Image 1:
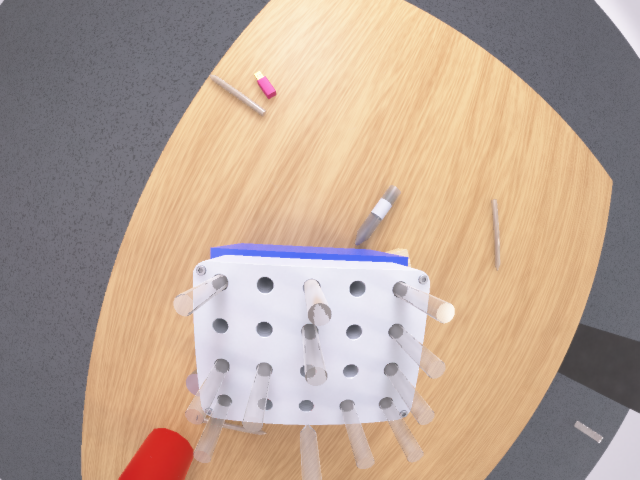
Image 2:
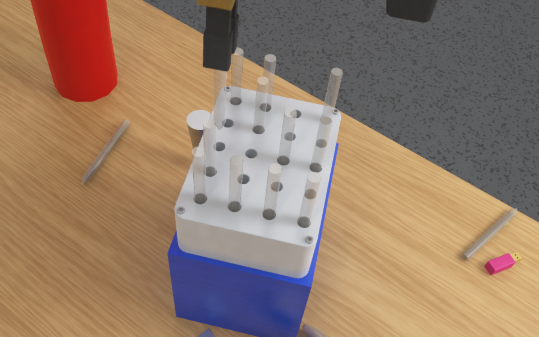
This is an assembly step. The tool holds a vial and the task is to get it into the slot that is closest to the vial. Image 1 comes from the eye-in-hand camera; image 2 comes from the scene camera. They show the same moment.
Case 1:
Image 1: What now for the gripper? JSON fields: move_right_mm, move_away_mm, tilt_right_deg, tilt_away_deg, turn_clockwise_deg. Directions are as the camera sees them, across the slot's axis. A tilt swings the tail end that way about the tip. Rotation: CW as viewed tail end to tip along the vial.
{"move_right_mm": 0.2, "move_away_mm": 0.1, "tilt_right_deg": 0, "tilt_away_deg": 0, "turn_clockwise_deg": 0}

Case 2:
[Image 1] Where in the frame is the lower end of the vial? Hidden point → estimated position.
[307, 425]

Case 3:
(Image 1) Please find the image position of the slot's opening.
[306, 406]

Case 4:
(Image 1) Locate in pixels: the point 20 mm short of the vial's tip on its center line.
[309, 448]

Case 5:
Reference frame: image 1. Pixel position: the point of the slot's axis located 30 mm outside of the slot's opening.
[308, 436]

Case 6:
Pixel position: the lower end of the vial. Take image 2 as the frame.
[219, 128]

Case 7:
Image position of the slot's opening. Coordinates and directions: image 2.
[219, 146]

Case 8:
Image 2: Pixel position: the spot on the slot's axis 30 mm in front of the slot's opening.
[219, 120]

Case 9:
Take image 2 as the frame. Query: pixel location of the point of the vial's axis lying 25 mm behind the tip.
[219, 105]

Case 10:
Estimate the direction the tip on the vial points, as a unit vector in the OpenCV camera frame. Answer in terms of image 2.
[-0.07, 0.61, 0.79]

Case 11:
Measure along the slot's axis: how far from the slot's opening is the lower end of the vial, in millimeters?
20.3 mm

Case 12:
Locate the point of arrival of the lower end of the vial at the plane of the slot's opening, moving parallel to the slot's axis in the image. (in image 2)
[219, 146]

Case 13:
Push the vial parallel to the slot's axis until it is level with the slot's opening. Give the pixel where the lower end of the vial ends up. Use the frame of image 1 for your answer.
[306, 406]
